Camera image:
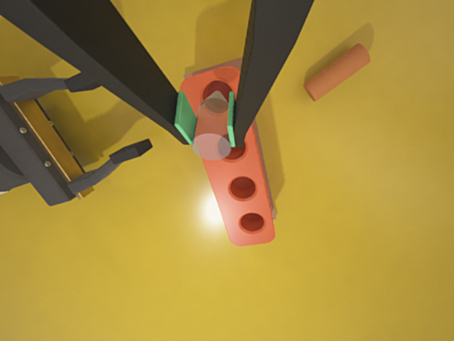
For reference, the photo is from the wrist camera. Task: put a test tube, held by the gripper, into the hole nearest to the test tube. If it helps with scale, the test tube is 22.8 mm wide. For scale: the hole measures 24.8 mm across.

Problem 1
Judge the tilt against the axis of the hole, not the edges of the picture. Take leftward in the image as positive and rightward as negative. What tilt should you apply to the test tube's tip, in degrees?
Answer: -2°

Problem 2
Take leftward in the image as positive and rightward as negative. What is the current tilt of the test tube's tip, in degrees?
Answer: 2°

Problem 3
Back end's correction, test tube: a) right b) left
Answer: b

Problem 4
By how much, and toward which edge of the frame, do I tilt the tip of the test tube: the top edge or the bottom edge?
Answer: 27° toward the bottom edge

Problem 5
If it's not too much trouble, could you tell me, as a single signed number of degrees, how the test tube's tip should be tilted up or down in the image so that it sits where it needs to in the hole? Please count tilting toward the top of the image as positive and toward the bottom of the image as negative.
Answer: -27°

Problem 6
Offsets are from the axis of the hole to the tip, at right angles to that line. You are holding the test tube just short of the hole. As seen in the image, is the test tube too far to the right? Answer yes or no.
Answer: Yes

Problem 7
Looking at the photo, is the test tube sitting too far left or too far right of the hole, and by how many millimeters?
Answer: Too far right, 1.3 mm

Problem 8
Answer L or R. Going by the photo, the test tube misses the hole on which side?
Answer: R

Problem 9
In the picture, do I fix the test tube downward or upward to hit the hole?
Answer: Fix it downward in the picture.

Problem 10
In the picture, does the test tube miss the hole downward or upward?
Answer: It misses upward in the picture.
